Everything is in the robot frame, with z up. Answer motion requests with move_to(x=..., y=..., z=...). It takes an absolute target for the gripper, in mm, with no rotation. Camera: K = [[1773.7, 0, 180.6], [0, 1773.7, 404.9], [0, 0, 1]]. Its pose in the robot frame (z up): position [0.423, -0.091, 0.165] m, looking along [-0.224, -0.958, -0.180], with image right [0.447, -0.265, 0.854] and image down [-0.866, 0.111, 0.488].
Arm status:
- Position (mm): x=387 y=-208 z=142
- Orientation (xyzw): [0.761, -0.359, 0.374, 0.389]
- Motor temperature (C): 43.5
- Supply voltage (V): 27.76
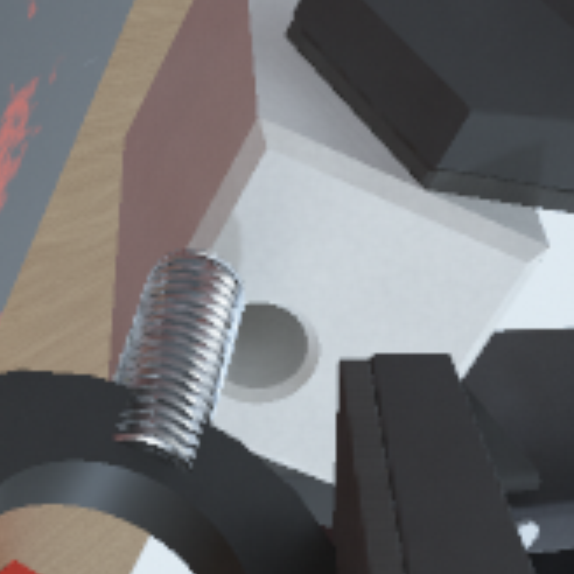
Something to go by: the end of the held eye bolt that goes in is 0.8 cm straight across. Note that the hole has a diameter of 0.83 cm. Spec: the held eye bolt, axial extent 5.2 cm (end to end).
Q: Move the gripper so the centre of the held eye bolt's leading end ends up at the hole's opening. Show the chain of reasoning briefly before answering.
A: Now at x=387 y=-208 z=142
Move by x=-3 y=-5 z=6
x: 387 - 3 = 384
y: -208 - 5 = -213
z: 142 + 6 = 148
Final answer: move_to(x=384, y=-213, z=148)
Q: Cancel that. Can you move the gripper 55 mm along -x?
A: move_to(x=332, y=-208, z=142)
